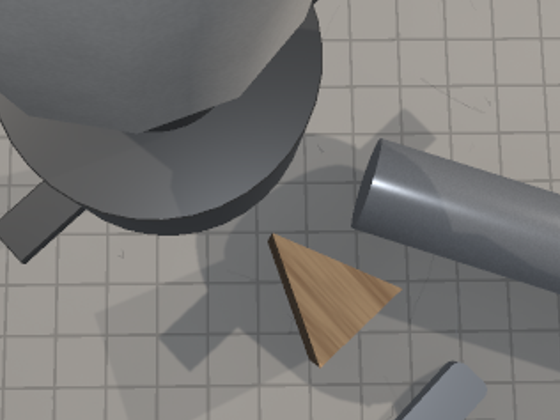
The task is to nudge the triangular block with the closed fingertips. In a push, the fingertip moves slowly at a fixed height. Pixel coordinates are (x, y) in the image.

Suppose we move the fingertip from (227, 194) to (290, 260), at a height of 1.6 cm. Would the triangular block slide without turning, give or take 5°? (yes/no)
yes
